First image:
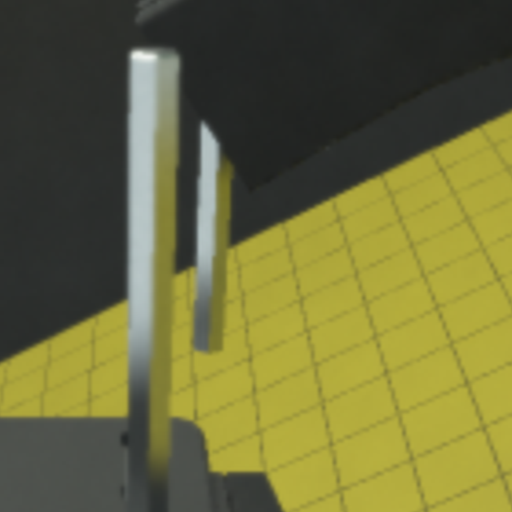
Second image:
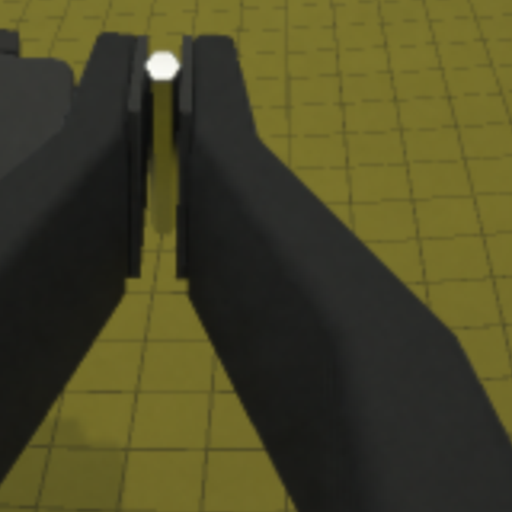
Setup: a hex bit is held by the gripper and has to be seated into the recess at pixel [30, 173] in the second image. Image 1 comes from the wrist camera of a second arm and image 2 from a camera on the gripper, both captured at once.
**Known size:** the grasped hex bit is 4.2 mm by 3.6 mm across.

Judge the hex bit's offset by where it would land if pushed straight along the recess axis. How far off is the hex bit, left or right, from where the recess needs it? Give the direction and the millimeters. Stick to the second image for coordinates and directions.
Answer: 19 mm right

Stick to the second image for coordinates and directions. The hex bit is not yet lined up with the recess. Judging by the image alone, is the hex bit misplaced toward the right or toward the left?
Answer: Toward the right

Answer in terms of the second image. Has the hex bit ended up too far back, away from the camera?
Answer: No

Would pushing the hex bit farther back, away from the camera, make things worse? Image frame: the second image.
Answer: No

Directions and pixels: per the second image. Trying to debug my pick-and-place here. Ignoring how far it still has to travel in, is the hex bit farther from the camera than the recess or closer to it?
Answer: Closer
